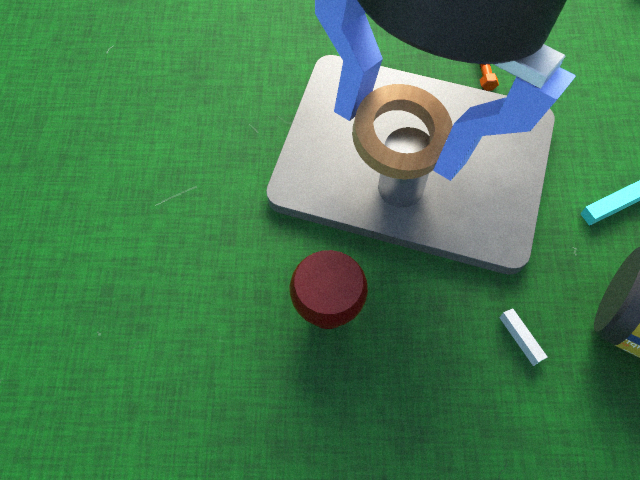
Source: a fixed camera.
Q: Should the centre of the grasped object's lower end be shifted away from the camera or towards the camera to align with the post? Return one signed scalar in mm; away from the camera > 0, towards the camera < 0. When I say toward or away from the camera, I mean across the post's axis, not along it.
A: -2.7
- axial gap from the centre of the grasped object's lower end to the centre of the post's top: 4.5 mm
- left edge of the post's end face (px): (384,143)
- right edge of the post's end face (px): (434,152)
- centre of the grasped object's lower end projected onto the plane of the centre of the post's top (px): (399,141)
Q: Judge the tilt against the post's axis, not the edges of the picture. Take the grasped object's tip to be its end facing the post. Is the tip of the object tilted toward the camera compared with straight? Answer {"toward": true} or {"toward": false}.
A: {"toward": false}
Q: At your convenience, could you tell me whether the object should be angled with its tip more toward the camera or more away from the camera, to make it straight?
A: Toward
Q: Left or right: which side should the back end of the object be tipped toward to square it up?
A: Left
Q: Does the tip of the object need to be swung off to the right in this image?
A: Yes.
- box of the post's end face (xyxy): [384, 127, 435, 169]
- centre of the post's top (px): (409,148)
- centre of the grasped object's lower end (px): (400,136)
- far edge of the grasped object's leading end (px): (408,96)
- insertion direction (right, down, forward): [0.00, 0.43, 0.90]
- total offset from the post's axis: 6.3 mm
